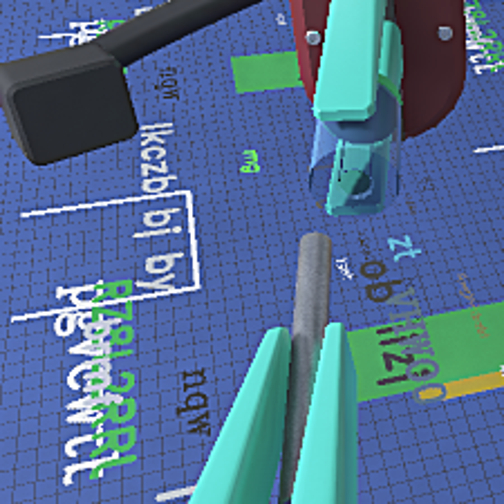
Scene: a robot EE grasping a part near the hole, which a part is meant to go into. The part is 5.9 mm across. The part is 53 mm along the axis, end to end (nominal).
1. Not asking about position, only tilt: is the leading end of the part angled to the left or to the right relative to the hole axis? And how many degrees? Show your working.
Leading end at (316, 242)
30 mm back along its center line: (307, 374)
If it were straight, that would be at (300, 371)
The difference has a component of 7.5 px to the right
At about 6.5 px/mm, that's 7.5 / 6.5 = 1.2 mm
Its rear end leans asin(1.2 / 30) = 2° that way, so its leading end points to the left
Final answer: 2° left
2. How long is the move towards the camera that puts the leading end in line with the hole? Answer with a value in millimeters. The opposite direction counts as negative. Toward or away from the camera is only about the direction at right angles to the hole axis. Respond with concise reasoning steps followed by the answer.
Leading end at (316, 242), hole at (354, 184)
Gap along the axis ≈ 21.5 mm
Pushed straight in, it lands at (325, 171)
Its miss has a component of 10.4 px nearer to the camera
Scale that way ≈ 3.86 px/mm
Offset = 10.4 / 3.86 = 2.7 mm
Final answer: -2.7
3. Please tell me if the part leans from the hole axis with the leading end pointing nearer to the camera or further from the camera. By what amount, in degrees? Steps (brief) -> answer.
Leading end at (316, 242)
30 mm back along its center line: (307, 374)
If it were straight, that would be at (300, 371)
The difference has a component of 3.1 px further from the camera
At about 4.13 px/mm, that's 3.1 / 4.13 = 0.8 mm
Its rear end leans asin(0.8 / 30) = 2° that way, so its leading end points nearer to the camera
Final answer: 2° nearer
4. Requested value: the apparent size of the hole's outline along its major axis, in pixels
32
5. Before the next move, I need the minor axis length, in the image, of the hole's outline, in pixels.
25
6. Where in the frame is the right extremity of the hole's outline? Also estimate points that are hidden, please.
(370, 186)
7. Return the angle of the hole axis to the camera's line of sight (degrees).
39
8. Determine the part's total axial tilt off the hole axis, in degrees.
3
